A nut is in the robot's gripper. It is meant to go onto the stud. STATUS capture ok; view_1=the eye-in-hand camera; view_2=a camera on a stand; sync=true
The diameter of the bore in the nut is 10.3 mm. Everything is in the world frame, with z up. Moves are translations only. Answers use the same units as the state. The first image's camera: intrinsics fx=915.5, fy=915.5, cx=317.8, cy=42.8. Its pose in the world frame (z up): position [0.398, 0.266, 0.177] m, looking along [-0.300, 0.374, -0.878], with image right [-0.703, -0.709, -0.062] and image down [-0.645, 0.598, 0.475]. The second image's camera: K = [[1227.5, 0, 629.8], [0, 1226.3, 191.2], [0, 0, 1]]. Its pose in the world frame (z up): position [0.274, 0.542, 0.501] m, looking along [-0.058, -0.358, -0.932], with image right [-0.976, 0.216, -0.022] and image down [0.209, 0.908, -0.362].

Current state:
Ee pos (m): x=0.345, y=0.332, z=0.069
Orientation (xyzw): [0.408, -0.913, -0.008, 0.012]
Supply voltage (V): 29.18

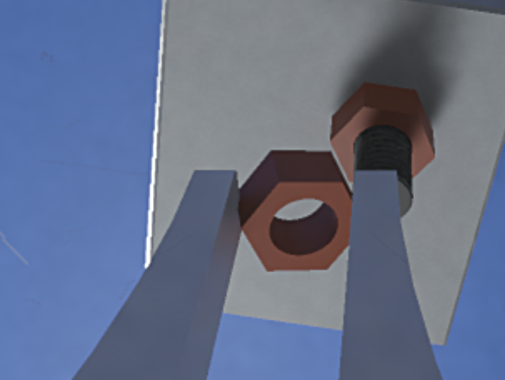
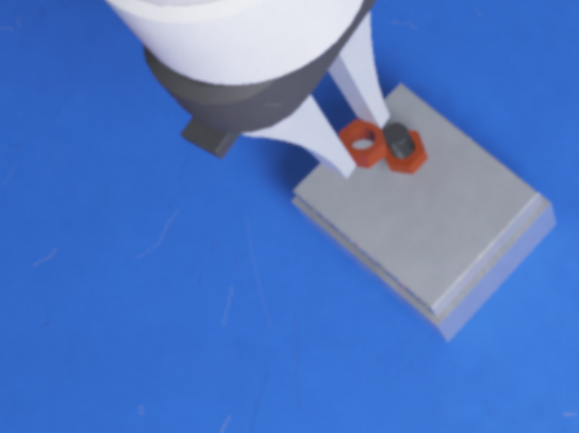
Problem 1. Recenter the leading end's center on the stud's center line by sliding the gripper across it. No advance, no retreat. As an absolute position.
x=0.332, y=0.325, z=0.069
